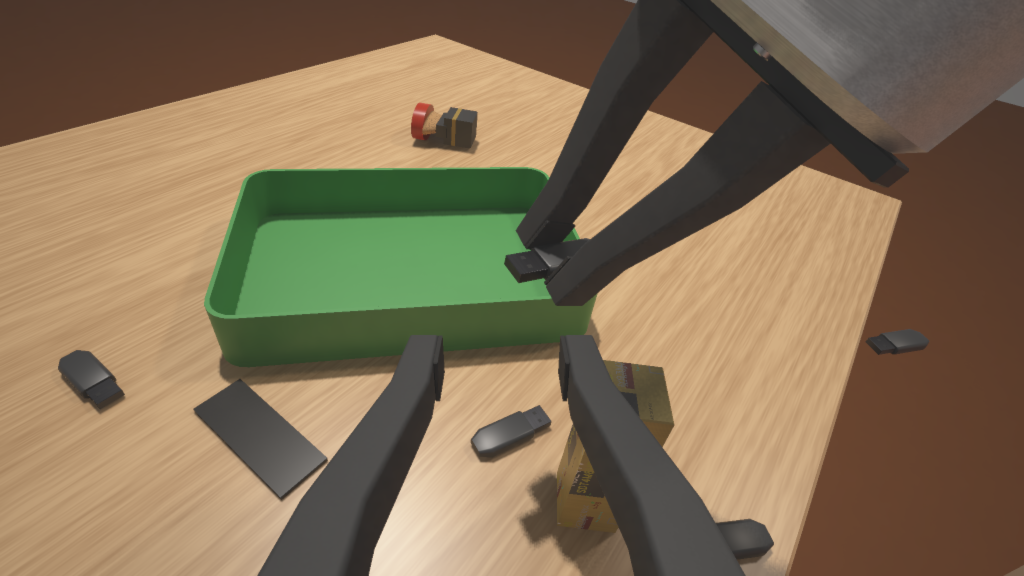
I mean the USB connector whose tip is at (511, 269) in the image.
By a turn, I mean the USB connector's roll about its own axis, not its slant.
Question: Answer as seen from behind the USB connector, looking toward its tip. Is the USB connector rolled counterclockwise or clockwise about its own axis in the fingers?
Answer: Clockwise

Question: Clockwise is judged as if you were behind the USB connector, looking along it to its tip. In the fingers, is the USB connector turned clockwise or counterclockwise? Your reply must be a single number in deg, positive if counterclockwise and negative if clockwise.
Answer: -13

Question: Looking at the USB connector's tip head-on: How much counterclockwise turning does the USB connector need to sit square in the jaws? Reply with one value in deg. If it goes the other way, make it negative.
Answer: -13

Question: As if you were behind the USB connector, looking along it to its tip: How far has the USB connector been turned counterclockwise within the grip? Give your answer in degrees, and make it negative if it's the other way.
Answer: -13
